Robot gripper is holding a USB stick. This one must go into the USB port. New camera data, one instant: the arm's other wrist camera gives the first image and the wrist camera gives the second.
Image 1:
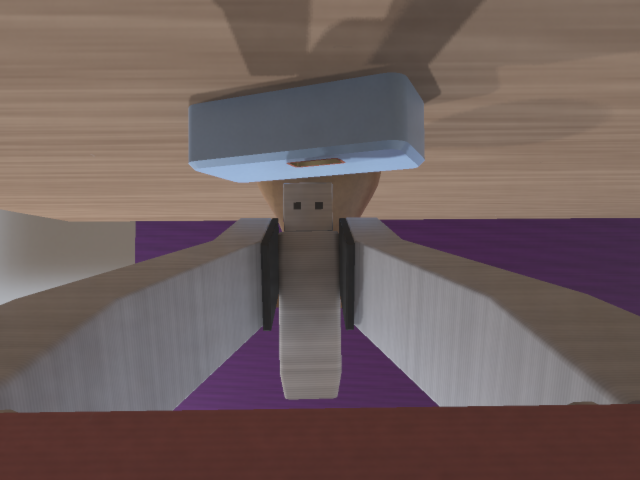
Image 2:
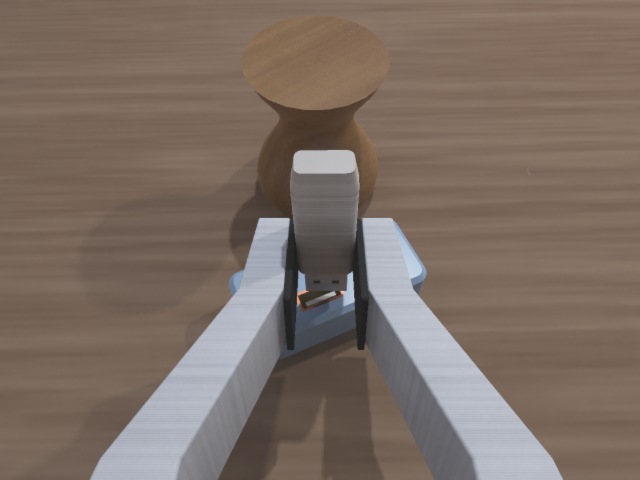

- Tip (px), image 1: [307, 183]
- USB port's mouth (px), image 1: [315, 162]
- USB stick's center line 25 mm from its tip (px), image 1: [309, 284]
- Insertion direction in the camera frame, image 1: [-0.01, -1.00, 0.05]
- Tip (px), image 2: [326, 284]
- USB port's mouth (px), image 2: [319, 295]
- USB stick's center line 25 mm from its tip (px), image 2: [325, 236]
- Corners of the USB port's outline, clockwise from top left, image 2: [297, 295], [334, 280], [341, 294], [303, 309]
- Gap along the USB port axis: 5.1 mm
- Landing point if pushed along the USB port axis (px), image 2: [326, 292]
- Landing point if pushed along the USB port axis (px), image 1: [307, 163]
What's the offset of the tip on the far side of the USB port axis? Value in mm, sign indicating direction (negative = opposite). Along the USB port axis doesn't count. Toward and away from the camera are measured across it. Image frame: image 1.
0.8
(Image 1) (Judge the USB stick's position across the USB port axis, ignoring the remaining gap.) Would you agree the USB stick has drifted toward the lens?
No
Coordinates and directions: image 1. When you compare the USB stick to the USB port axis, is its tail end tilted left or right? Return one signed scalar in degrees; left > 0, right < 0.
-1
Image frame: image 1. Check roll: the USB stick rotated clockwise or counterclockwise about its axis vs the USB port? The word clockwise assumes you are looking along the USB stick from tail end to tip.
Clockwise
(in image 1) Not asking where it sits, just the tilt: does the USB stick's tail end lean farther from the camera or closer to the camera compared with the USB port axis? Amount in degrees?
1 degree farther
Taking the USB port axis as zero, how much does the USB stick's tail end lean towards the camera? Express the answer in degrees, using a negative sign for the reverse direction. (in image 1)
-1
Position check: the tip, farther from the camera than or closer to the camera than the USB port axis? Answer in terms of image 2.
Farther
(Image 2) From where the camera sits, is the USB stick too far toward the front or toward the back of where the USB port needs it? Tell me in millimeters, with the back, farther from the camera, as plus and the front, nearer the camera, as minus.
+0.8 mm
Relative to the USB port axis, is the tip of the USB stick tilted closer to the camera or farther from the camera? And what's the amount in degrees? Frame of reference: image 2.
1 degree closer
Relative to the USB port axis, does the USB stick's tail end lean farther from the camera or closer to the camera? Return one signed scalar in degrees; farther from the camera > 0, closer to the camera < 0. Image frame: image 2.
1
